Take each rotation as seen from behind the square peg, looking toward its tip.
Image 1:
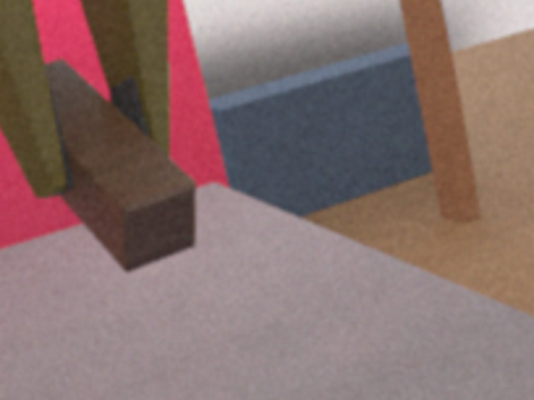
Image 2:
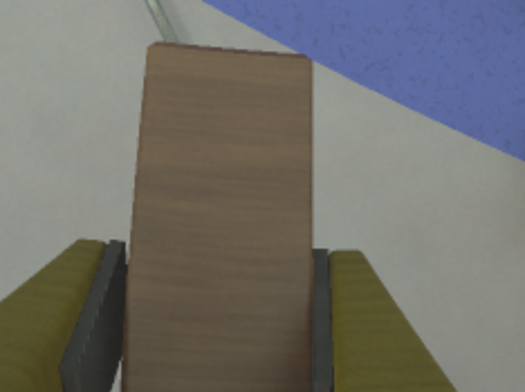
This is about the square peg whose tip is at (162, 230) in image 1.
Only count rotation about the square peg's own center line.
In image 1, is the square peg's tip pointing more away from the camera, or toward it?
toward

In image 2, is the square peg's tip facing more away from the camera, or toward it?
away

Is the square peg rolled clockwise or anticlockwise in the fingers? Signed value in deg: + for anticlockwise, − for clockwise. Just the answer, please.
-9.5

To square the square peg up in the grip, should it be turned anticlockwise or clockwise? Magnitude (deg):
anticlockwise, 9.5 deg
